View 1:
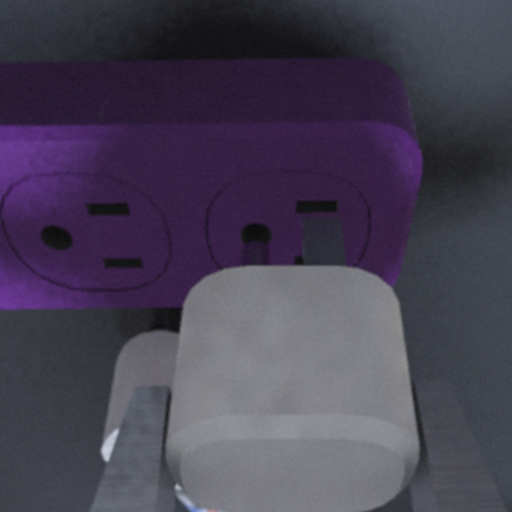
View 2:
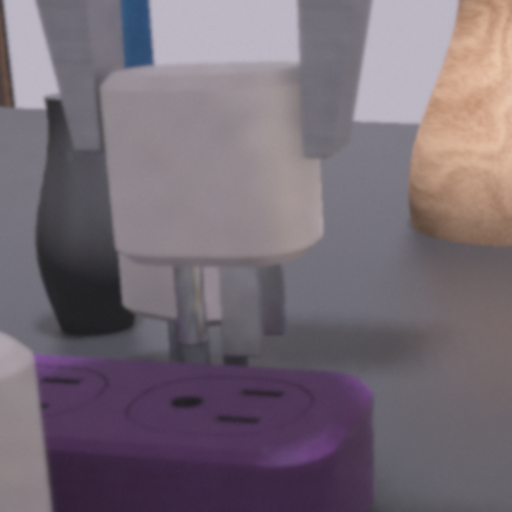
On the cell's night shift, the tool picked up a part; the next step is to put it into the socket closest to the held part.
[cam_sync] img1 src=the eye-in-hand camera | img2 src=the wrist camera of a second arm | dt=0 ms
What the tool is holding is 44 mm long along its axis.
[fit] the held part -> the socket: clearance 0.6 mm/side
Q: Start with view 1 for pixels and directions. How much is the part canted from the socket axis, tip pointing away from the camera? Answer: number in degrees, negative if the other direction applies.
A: 1

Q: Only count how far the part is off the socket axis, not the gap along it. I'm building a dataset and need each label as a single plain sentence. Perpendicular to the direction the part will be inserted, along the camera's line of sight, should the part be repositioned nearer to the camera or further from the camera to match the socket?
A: It should be repositioned further from the camera.

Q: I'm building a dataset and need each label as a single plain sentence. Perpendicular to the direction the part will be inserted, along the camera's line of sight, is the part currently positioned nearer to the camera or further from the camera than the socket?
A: It is positioned nearer to the camera.

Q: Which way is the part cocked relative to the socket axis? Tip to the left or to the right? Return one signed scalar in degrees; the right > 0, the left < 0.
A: 1

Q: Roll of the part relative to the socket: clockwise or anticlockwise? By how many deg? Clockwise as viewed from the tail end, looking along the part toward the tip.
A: 0°
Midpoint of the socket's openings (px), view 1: (287, 235)
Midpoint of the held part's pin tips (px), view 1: (290, 249)
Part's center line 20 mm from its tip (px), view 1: (290, 338)
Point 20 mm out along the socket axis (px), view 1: (290, 316)
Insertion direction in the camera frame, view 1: [-0.01, -0.83, 0.56]
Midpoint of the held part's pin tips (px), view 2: (227, 344)
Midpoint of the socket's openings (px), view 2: (220, 404)
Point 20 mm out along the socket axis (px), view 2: (212, 286)
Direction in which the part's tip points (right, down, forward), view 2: [0.04, 0.94, 0.34]
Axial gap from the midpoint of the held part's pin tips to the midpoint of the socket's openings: 9.0 mm
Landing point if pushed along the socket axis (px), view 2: (230, 395)
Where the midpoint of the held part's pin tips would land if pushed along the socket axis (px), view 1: (289, 215)
